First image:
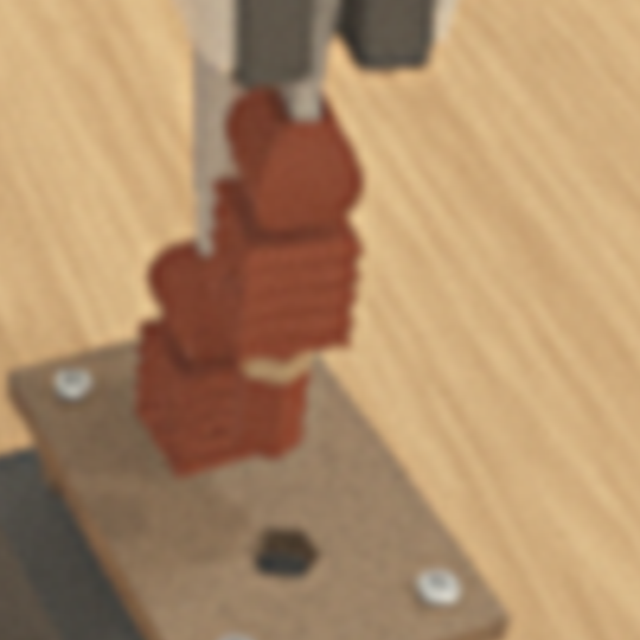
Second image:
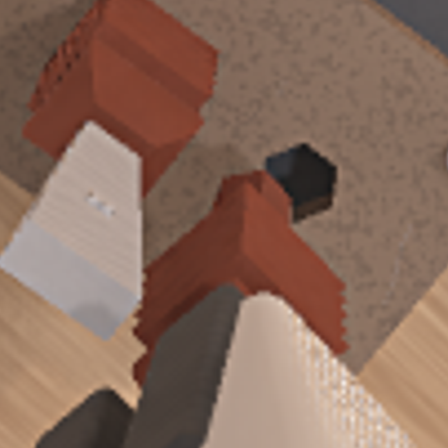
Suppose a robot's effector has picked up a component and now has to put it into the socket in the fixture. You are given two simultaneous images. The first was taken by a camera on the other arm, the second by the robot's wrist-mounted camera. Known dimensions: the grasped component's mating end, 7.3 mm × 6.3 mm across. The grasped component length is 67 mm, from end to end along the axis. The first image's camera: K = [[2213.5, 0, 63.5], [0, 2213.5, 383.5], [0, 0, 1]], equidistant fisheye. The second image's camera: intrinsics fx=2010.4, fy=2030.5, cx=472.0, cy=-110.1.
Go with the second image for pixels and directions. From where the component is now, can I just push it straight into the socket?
No. Roll the component 10° counterclockwise, as seen from its tail end. Move the component 4.2 mm right and 2.3 mm to the far side. Then push it straight in.
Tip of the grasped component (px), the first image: (265, 437)
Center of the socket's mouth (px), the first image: (283, 552)
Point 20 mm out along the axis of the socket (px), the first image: (299, 406)
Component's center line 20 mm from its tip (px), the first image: (281, 280)
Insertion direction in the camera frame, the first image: [-0.01, 0.74, 0.67]
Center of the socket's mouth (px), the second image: (298, 183)
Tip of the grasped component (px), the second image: (250, 205)
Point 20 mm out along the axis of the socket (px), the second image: (297, 267)
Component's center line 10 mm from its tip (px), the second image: (247, 249)
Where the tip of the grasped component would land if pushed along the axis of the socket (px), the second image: (254, 158)
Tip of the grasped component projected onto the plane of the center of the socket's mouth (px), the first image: (257, 522)
